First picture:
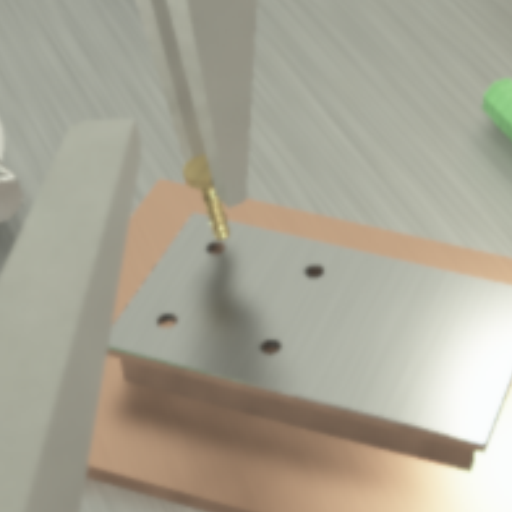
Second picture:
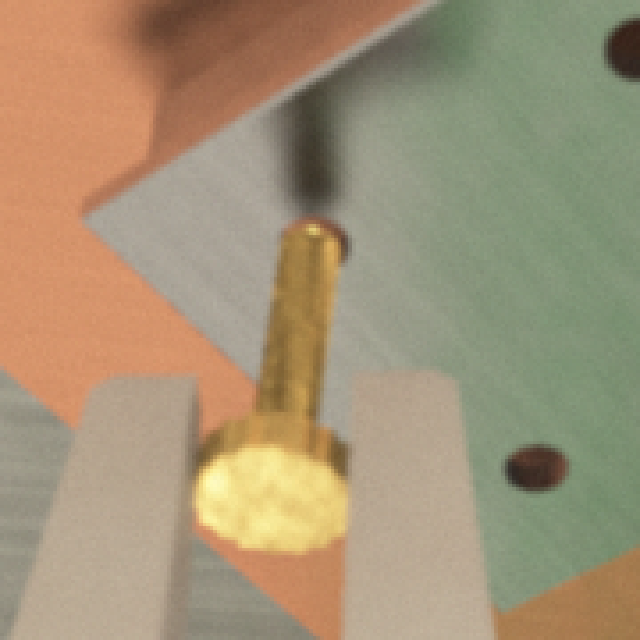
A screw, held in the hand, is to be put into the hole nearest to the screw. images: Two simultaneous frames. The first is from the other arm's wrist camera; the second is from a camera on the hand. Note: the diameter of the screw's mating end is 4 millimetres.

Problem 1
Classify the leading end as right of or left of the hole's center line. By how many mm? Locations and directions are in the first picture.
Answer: right, 2.0 mm
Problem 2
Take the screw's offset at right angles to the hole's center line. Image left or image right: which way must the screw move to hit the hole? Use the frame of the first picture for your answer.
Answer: Image left
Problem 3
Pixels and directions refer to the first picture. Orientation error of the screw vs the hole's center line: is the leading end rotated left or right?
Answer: right
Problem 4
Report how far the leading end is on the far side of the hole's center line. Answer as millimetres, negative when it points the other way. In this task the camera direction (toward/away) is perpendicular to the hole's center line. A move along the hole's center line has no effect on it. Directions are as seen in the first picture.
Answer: 1.0
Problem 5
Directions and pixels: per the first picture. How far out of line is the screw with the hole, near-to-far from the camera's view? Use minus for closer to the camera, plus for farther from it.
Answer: +1.0 mm
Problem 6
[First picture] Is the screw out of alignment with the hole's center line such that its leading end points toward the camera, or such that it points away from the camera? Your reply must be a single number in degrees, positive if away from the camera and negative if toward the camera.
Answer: -2
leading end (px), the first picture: (222, 235)
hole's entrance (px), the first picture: (215, 248)
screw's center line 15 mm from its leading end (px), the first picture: (208, 186)
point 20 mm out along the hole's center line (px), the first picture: (207, 183)
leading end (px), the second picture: (310, 248)
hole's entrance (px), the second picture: (314, 245)
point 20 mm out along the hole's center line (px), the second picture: (304, 458)
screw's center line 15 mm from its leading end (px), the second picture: (284, 424)
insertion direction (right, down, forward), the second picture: [0.00, -0.70, 0.71]
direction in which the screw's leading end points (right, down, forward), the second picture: [0.07, -0.76, 0.65]
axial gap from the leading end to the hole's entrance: 3.0 mm
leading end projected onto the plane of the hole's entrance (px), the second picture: (312, 219)
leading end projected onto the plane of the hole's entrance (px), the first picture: (223, 244)
